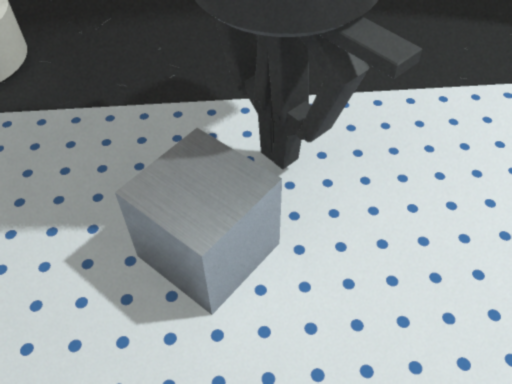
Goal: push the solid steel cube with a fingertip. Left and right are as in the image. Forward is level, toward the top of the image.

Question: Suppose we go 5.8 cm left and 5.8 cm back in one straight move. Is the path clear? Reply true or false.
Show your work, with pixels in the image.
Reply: Path of the gripper's tip: [279, 155] to [148, 254]
Height above the table: 0.8 cm to 0.8 cm
After 2.5 cm, a finger hits the solid steel cube at [261, 170].
Answer: false
